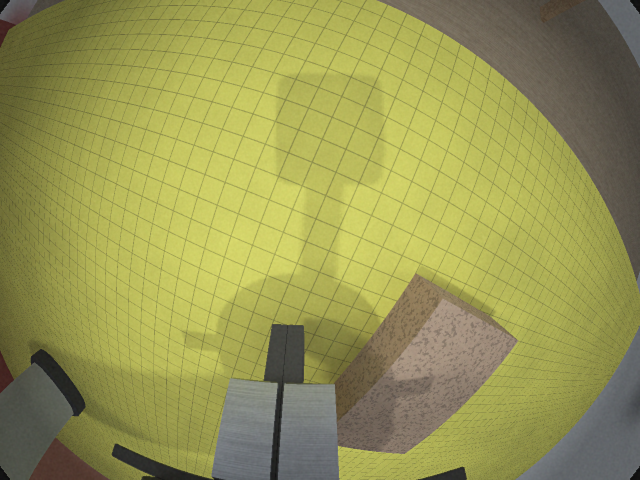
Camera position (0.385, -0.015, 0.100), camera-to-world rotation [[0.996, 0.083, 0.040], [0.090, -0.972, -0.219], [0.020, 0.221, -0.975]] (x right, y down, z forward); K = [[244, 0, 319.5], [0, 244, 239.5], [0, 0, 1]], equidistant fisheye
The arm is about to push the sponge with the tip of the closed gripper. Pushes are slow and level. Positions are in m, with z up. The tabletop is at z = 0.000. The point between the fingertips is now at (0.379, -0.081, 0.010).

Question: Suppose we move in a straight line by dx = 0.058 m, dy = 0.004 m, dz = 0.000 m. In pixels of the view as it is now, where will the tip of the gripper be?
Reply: (414, 333)

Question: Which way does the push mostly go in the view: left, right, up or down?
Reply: right

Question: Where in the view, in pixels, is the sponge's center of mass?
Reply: (413, 383)

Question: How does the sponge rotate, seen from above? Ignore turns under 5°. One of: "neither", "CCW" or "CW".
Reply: CW
